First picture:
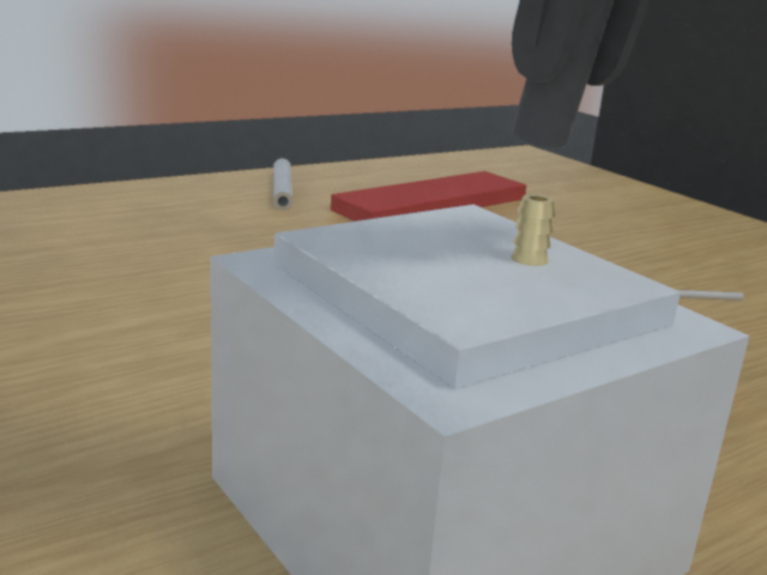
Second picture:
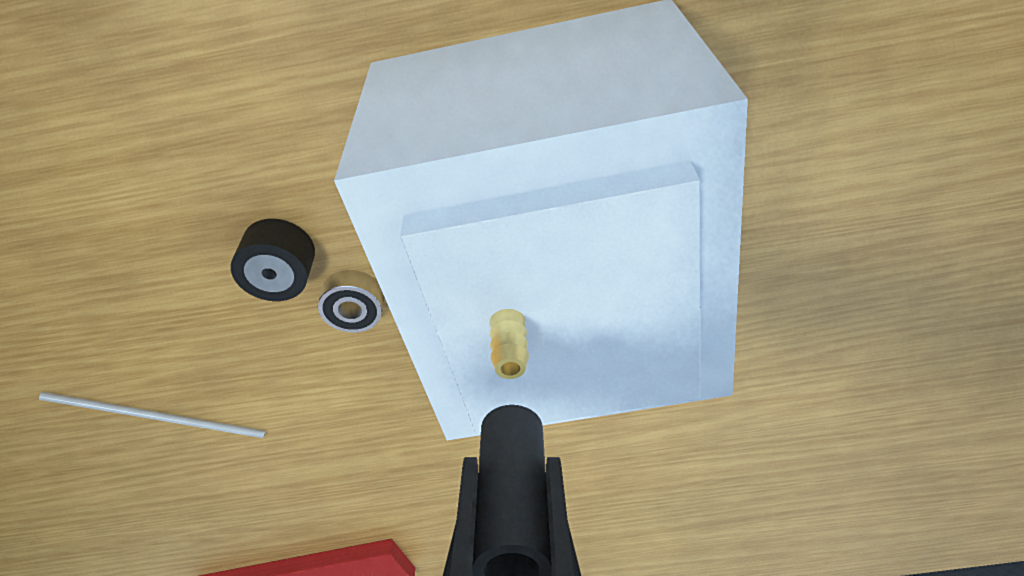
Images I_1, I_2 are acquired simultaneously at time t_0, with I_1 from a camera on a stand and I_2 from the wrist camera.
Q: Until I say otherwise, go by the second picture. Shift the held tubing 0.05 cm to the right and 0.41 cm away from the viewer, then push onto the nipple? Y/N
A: No. That move goes the wrong way. Tilt the held tubing's rear end 2 degrees to the right and 11 degrees away from the viewer, pivoting on its leading end. Shift the held tubing 0.05 cm to the right and 0.41 cm toward the viewer. Then push it straight on.
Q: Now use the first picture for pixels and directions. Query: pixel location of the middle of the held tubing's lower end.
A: x=539, y=136
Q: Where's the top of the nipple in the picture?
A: x=538, y=198
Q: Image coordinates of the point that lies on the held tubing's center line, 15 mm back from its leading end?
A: x=555, y=84
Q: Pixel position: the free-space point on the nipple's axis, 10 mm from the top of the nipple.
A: x=543, y=163
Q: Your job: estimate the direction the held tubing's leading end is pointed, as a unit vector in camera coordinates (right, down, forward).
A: [-0.19, 0.84, 0.51]
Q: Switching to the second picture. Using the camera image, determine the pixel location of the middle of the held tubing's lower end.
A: x=511, y=428
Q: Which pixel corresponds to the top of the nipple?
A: x=510, y=368
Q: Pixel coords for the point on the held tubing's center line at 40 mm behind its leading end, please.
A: x=511, y=564
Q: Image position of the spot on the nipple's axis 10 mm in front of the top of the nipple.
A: x=512, y=397
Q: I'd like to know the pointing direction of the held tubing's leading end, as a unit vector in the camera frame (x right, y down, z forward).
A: [0.00, -0.49, 0.87]
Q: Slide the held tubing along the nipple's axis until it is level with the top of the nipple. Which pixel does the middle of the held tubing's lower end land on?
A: x=509, y=379
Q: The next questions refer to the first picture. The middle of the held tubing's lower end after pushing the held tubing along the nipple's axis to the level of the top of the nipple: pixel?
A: x=531, y=194
